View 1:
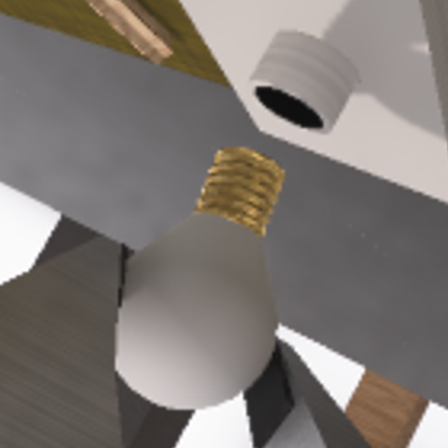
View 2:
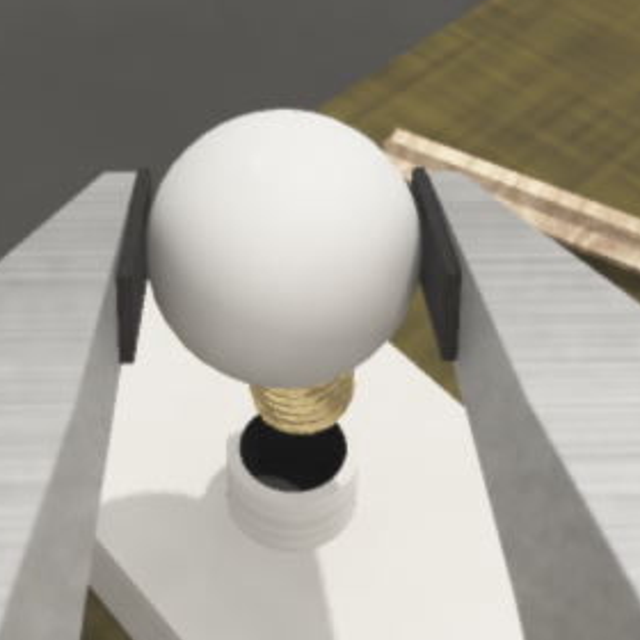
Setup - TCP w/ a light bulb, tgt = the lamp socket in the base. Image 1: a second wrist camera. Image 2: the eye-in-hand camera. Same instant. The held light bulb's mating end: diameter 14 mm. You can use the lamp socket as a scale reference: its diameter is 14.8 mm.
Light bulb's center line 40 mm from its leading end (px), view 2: [277, 205]
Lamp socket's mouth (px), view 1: [288, 108]
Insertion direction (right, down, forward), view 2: [-0.02, 0.76, 0.65]
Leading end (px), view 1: [251, 164]

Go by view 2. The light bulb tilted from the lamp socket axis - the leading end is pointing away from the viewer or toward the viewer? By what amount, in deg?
Away, 10°
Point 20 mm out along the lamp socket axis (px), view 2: [296, 350]
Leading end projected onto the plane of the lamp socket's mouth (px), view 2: [300, 448]
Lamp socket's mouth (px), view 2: [293, 446]

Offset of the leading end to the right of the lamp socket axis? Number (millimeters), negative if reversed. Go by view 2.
1.0

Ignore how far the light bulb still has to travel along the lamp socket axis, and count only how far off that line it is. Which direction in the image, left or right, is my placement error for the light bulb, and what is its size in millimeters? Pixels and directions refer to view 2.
Right, 1.0 mm
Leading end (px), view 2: [302, 387]

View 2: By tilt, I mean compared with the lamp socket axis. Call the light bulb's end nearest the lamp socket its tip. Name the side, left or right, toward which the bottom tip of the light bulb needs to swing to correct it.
left

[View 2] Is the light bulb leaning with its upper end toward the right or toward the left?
Its upper end is leaning toward the left.
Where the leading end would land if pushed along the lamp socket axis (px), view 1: [284, 105]
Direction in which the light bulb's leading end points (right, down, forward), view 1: [0.36, -0.89, 0.27]
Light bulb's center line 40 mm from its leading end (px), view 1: [173, 363]
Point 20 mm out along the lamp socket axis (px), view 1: [237, 199]

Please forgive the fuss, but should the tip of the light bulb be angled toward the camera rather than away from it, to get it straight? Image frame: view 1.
Yes

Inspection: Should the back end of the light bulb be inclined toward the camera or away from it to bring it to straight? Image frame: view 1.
The back end should be inclined 9° away from the camera.

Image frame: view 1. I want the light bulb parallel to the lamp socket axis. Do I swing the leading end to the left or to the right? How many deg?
Right, 7°

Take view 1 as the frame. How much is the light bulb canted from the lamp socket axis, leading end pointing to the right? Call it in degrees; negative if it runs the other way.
-7
